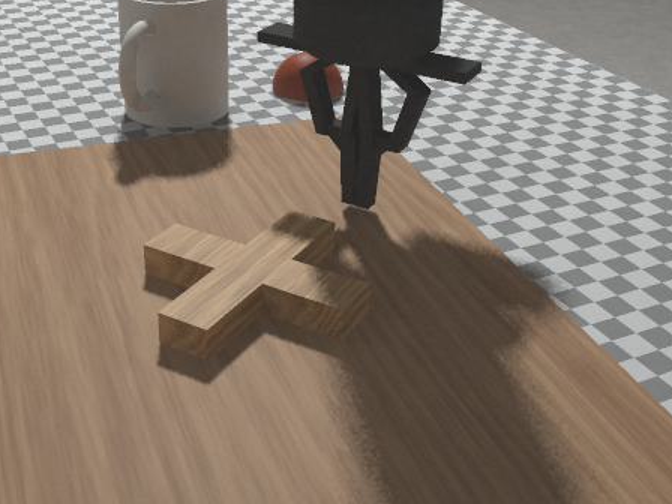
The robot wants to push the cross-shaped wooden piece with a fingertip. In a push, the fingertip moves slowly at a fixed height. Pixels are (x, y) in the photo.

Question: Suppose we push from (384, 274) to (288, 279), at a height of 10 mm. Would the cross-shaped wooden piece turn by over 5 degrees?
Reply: Yes
